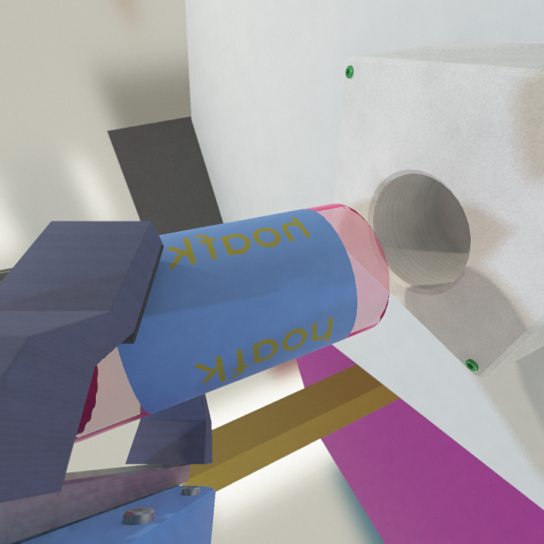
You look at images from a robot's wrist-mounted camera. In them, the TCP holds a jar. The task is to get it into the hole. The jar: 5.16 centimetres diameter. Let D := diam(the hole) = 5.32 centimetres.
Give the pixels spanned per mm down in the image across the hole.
2.2
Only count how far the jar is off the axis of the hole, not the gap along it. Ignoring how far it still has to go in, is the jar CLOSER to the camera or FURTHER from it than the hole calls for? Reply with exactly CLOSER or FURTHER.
CLOSER
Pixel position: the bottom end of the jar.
x=344, y=267
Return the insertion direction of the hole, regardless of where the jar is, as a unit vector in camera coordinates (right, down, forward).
[0.92, -0.31, 0.22]
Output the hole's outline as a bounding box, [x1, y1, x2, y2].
[370, 174, 466, 290]
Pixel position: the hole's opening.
x=408, y=235
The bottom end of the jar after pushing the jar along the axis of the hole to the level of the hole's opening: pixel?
x=418, y=241
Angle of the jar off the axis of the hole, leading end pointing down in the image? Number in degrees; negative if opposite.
3.2
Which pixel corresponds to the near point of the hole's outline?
x=461, y=216
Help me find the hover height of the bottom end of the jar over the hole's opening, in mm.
37.7 mm
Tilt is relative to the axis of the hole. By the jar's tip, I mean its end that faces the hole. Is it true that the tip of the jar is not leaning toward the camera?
Yes
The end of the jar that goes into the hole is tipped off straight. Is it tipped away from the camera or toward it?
away
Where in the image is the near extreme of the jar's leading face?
x=385, y=255
